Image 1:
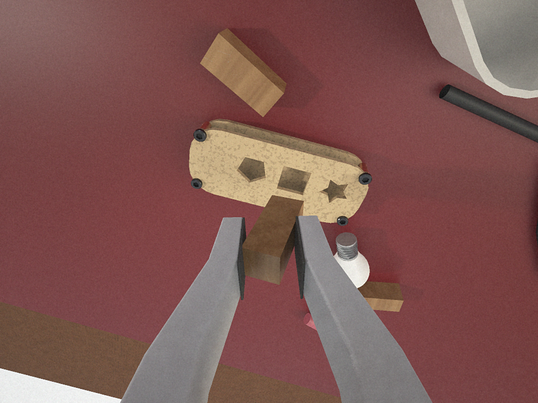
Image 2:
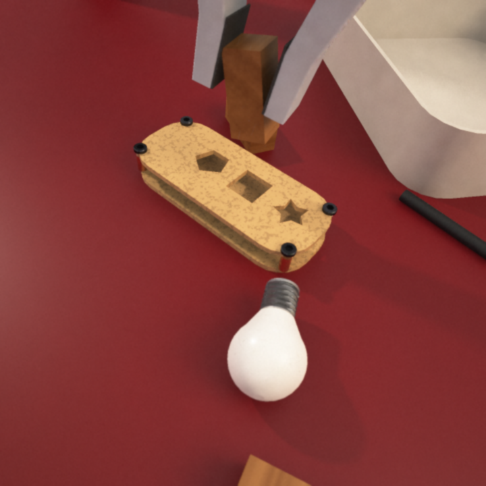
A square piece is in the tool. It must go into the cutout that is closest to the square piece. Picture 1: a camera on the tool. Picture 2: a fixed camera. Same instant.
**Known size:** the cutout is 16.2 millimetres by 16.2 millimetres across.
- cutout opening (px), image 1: (293, 181)
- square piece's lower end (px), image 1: (287, 210)
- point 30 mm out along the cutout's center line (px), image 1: (290, 215)
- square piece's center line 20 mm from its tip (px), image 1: (274, 237)
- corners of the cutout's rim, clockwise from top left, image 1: (283, 165), (311, 173), (303, 195), (276, 188)
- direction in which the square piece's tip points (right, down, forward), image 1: [0.33, -0.56, 0.76]
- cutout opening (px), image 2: (249, 185)
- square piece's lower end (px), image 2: (255, 132)
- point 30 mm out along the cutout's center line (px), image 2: (256, 134)
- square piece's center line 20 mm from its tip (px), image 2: (252, 87)
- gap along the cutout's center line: 30 mm
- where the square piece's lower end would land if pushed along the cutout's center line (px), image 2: (248, 182)
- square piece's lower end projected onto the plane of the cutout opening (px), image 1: (291, 177)
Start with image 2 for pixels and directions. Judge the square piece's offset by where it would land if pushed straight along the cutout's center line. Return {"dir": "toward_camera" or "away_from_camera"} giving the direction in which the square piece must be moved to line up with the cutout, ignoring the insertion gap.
{"dir": "toward_camera"}
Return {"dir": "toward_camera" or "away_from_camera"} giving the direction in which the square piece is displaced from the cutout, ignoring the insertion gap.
{"dir": "away_from_camera"}
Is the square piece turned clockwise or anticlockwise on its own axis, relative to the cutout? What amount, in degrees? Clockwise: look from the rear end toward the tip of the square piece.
14° anticlockwise
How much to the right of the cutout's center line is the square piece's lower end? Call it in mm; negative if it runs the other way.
-1
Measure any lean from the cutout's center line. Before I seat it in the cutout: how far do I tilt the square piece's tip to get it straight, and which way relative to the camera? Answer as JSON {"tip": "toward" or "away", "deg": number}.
{"tip": "away", "deg": 6}
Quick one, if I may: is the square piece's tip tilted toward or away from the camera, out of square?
Toward
